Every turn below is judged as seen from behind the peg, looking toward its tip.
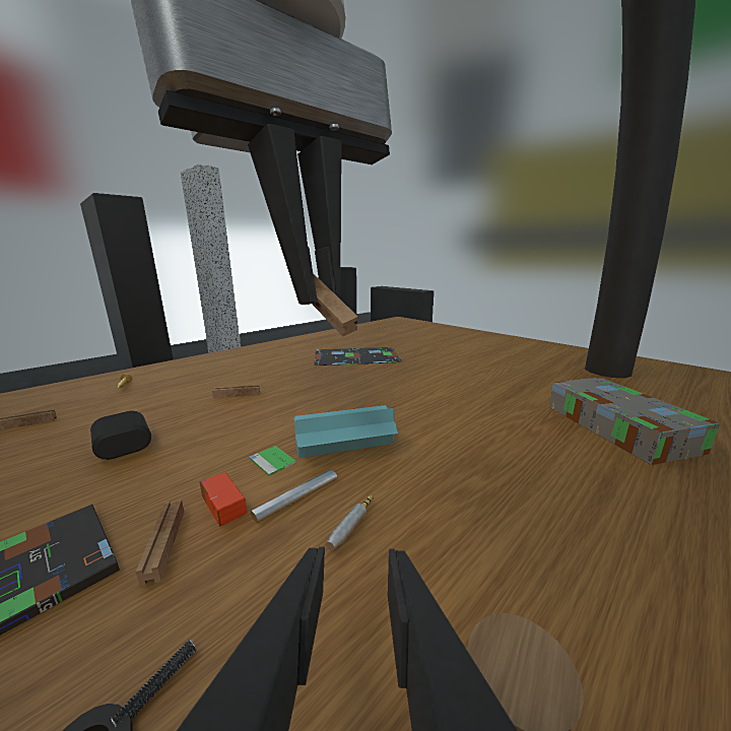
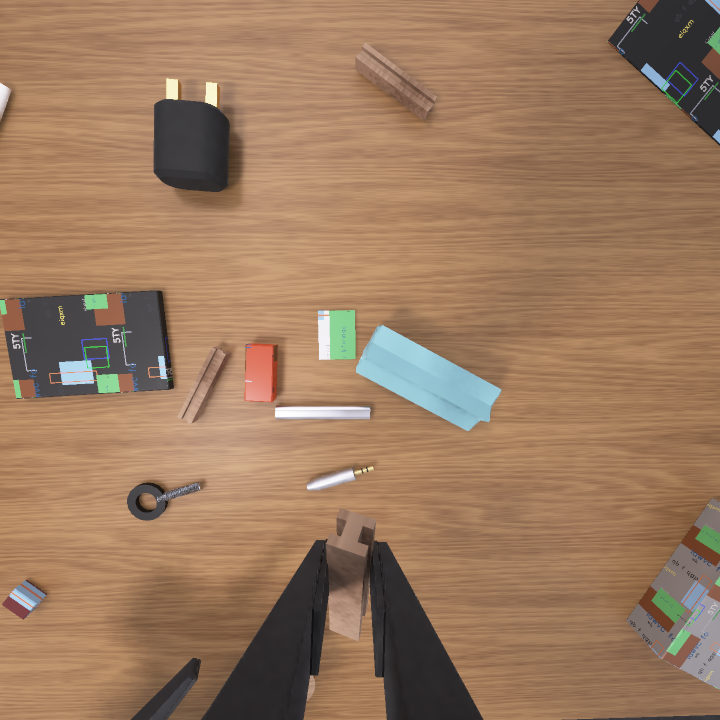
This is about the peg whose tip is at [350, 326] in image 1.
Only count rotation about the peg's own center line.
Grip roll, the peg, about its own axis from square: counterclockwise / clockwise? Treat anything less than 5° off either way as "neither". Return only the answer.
Clockwise
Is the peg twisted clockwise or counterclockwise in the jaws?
Clockwise
